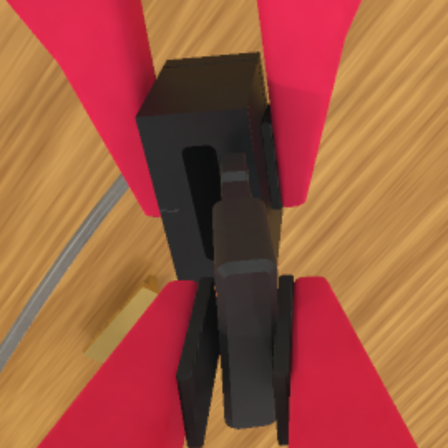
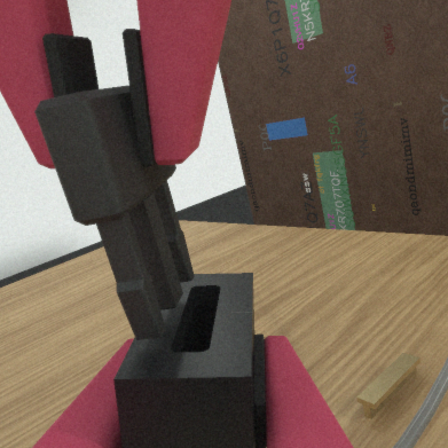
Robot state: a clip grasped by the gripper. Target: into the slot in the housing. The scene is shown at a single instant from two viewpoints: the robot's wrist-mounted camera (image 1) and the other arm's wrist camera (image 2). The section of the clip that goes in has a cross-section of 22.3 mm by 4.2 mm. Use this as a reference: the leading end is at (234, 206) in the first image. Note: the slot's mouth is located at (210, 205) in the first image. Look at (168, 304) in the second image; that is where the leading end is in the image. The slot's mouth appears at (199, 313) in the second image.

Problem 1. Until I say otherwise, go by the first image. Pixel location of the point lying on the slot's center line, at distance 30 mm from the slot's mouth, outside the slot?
(174, 338)
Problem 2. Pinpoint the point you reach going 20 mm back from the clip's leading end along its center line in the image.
(242, 280)
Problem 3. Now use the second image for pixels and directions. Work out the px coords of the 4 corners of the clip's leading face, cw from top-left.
(173, 278), (194, 275), (162, 337), (135, 340)
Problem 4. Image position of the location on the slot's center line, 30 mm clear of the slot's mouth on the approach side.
(187, 132)
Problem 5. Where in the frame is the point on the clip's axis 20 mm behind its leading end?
(132, 188)
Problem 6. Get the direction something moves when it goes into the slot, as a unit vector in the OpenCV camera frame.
[0.02, 0.96, 0.28]
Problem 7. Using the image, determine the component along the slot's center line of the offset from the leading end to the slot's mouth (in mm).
3
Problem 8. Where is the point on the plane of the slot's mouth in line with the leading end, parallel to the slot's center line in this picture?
(169, 318)
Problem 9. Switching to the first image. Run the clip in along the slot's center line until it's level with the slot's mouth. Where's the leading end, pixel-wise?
(236, 197)
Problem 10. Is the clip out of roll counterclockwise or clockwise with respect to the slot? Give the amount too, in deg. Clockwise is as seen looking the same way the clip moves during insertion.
7 degrees clockwise
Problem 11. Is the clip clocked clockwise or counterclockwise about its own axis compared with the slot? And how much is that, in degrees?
7 degrees clockwise
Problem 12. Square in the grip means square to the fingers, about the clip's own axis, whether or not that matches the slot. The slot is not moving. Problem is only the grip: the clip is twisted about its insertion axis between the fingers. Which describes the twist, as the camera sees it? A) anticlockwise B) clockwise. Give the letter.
B
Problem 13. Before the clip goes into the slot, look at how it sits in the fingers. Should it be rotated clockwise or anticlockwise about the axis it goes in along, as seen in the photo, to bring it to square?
It should be rotated anticlockwise.
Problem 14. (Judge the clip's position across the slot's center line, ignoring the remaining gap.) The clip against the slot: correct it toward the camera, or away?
away
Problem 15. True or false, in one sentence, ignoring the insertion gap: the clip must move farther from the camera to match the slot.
True, it must move farther from the camera.
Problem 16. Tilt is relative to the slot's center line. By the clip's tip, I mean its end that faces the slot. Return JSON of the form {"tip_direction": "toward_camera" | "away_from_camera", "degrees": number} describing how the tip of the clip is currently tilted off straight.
{"tip_direction": "away_from_camera", "degrees": 6}
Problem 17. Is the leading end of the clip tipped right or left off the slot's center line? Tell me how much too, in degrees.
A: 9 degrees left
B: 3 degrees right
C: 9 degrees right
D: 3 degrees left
A
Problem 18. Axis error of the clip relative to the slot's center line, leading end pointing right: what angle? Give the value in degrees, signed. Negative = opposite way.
-9
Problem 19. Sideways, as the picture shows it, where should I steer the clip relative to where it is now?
Further left
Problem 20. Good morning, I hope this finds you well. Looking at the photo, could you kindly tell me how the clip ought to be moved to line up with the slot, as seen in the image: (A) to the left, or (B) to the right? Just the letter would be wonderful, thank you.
A
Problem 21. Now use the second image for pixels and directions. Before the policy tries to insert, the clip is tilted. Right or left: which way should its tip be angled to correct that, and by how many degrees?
Left, 11 degrees
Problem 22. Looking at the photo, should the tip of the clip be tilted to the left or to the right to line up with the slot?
To the left.
